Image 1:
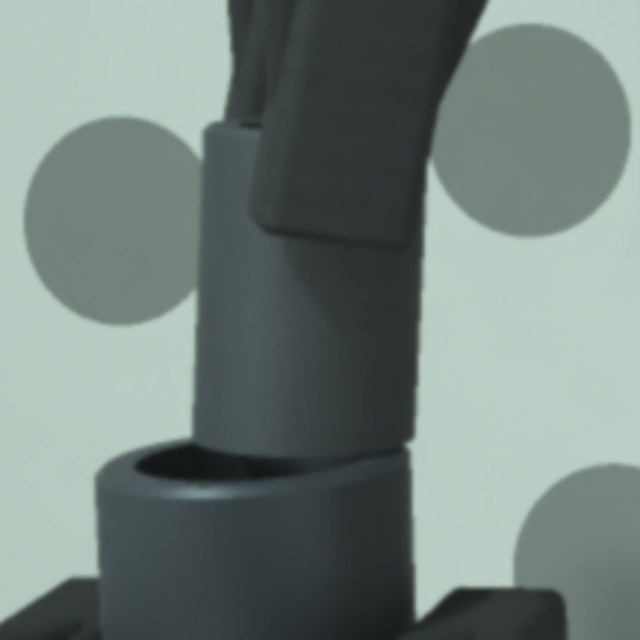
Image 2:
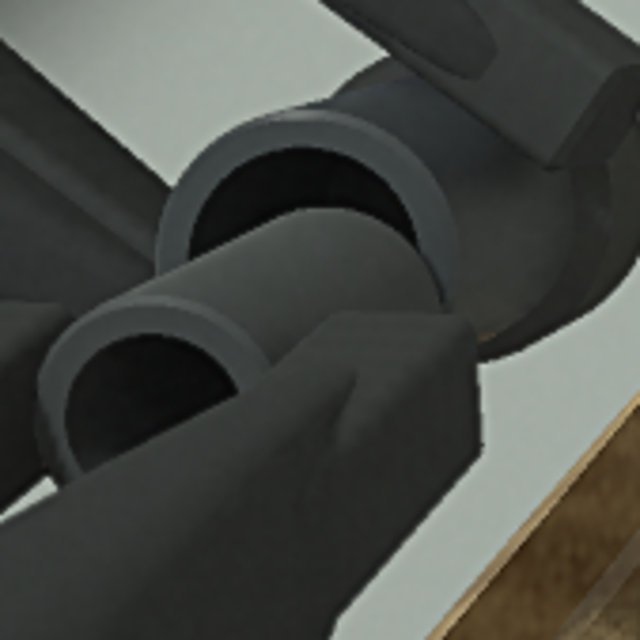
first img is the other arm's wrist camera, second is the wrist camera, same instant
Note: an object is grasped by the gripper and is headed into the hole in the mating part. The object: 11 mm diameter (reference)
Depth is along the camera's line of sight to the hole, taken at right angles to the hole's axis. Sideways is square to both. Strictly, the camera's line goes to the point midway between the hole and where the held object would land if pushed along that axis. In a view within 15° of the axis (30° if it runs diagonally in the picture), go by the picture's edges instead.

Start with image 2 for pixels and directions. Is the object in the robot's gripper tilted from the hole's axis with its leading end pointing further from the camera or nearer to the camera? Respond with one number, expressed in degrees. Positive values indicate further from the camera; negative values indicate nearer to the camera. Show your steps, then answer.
If it were straight, the object would be seen about 26° from end-on
It's seen about 28° from end-on
Its rear end leans 28 - 26 = 2° further from the camera, so its leading end points nearer to the camera
Final answer: -2
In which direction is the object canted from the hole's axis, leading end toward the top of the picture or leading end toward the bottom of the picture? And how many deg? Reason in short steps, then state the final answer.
Leading end at (330, 317)
10 mm back along its center line: (232, 376)
If it were straight, that would be at (232, 361)
The difference has a component of 13.8 px toward the bottom of the picture
At about 22.03 px/mm, that's 13.8 / 22.03 = 0.6 mm
Its rear end leans asin(0.6 / 10) = 3° that way, so its leading end points toward the top of the picture
Final answer: 3° up
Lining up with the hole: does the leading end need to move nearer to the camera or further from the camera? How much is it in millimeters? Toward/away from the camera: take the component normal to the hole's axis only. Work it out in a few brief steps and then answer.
Image 2: leading end at (330, 317), hole at (304, 263)
Image 1: leading end at (305, 436), hole at (257, 456)
Let g be the gap along the axis, d the offset away from image 2's camera, and s the offset downward in image 2
s ≈ 3.0 mm
In image 2 it looks -0.2 mm out along the axis: 0.44 g + 0.9 d - 0.02 s = -0.2
In image 1 it looks 0.9 mm out along the axis: 0.98 g - 0.18 d + 0.11 s = 0.9
Solving: g = 0.5 mm, d = -0.4 mm
Final answer: 0.4 mm further
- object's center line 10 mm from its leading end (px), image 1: (313, 255)
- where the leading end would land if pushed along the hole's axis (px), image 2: (334, 315)
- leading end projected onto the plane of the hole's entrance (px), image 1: (306, 445)
